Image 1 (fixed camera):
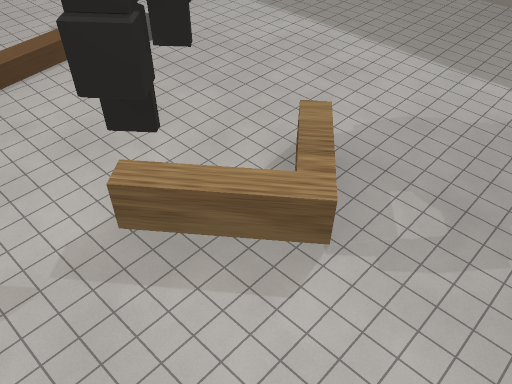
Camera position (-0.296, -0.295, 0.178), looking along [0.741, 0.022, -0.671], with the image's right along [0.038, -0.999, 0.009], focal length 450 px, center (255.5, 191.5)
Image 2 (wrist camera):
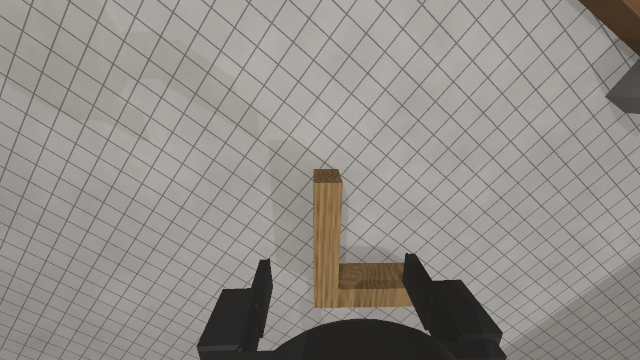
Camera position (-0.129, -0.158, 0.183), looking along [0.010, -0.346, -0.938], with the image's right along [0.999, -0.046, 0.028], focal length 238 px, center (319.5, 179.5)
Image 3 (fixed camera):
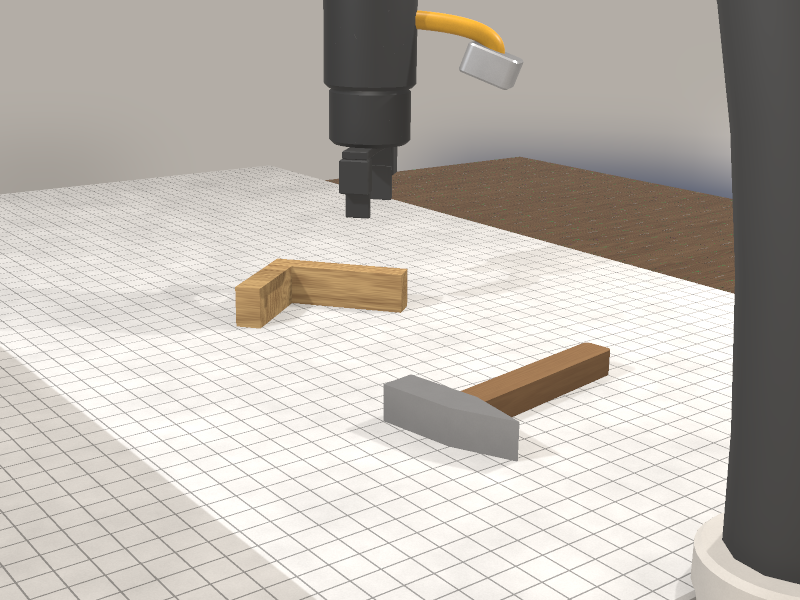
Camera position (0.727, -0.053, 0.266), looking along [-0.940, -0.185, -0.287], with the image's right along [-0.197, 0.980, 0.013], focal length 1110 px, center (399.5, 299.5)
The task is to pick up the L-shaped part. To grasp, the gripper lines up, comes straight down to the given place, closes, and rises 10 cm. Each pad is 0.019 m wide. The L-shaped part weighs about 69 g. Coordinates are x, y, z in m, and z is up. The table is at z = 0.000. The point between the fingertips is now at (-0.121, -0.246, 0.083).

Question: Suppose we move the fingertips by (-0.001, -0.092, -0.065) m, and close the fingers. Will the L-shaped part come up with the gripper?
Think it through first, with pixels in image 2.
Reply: Open fingertips: (293, 303) and (369, 300)
Their height above the table: 0.018 m
Way in: a finger hits the L-shaped part at (374, 307).
Answer: No.

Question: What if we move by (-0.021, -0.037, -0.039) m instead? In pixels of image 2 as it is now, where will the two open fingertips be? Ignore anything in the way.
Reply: (257, 277) and (352, 273)

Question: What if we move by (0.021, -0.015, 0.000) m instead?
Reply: (313, 293) and (439, 288)

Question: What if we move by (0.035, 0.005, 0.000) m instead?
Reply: (338, 261) and (470, 256)
